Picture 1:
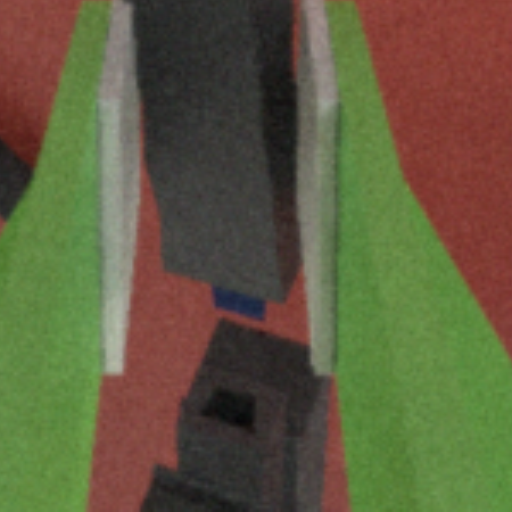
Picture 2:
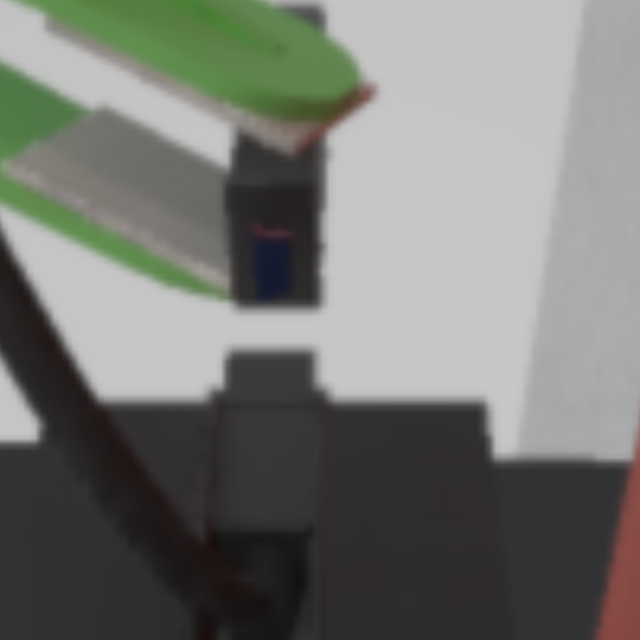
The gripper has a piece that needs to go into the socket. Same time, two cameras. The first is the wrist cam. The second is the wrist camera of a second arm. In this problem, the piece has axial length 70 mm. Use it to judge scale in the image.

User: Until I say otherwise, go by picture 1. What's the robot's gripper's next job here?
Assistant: Swing the piece's back end 5° to the right and 2° nearer to the camera, pivoting on its tip. Roll it 2° anticlockwise, as seen from its back end. Shift the piece 1.2 mm to the left and 1.1 mm further from the camera. Then guide it straight in.
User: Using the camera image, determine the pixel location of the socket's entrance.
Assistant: [231, 406]
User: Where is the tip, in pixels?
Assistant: [245, 302]
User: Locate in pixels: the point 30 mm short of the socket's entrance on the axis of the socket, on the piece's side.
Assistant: [232, 208]
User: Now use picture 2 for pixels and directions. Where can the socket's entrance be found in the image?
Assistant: [272, 401]
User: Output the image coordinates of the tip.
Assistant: [271, 277]
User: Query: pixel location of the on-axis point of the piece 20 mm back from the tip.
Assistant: [278, 197]
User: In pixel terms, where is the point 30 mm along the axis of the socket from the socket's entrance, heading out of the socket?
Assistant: [282, 231]
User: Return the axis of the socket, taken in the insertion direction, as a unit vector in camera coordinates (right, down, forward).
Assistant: [0.00, 0.56, -0.83]
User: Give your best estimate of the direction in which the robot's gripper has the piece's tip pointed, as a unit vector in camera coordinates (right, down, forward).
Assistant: [0.00, 0.48, -0.88]
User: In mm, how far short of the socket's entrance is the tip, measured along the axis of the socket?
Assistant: 18.1 mm
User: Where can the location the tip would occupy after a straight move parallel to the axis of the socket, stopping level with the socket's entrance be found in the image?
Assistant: [264, 384]
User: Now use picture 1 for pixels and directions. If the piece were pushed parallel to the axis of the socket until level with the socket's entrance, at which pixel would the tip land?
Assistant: [243, 416]
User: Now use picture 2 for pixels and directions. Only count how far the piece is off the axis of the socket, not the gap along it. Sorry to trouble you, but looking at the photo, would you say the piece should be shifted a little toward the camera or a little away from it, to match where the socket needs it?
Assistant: away
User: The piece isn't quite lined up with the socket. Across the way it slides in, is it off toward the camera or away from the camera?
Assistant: toward
